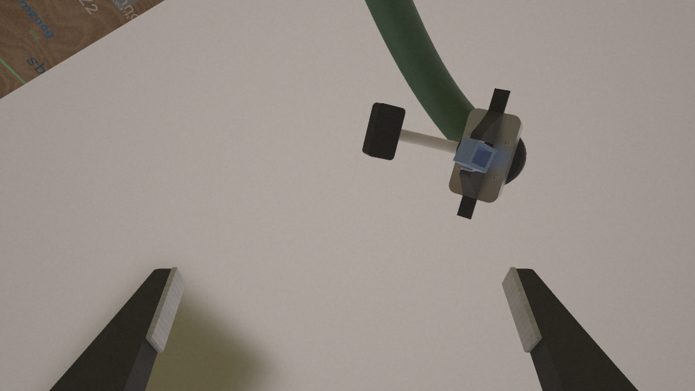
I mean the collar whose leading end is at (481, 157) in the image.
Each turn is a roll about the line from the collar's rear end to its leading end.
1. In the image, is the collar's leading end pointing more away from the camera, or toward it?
Toward
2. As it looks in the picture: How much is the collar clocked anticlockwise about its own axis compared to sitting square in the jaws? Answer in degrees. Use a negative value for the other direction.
-11
